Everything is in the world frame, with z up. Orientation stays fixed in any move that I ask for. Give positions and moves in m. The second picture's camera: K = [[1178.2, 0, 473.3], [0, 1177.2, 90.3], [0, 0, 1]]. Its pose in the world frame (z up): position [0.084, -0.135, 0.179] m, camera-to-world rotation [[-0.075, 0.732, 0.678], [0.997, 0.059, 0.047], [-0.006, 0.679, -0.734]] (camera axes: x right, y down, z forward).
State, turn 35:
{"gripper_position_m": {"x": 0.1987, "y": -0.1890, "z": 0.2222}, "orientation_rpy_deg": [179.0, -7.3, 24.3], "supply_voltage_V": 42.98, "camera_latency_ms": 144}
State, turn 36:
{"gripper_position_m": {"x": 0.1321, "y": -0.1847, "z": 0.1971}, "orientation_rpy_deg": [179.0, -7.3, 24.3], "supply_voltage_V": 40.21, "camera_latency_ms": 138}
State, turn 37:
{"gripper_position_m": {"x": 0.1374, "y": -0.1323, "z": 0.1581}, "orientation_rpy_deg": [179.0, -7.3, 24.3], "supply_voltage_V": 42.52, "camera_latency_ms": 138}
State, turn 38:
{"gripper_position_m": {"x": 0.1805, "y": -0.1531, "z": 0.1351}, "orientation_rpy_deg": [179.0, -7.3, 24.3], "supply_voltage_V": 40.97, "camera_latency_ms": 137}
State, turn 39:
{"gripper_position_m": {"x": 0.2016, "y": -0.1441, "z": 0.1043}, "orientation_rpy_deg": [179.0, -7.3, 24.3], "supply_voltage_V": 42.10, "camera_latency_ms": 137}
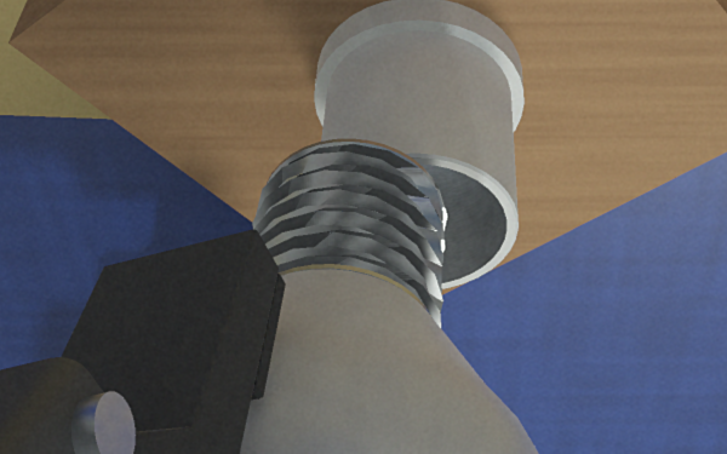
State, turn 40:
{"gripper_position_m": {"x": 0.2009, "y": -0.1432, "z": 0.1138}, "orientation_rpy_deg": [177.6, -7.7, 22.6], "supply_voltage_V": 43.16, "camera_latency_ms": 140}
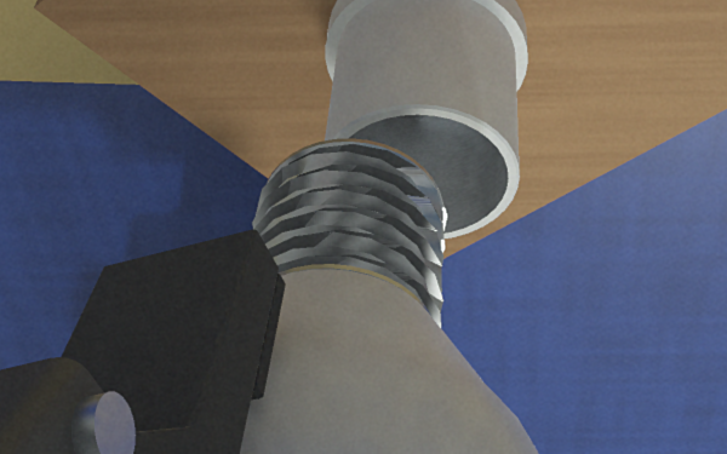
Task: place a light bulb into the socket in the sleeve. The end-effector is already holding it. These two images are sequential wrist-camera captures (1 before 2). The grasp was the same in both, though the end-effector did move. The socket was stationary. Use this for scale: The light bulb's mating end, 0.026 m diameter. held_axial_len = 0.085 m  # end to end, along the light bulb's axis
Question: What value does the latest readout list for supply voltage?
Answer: 43.16 V

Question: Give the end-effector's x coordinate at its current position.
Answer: 0.2009

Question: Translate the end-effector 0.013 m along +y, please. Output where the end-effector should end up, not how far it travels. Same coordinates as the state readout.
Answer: {"x": 0.2009, "y": -0.1302, "z": 0.1138}
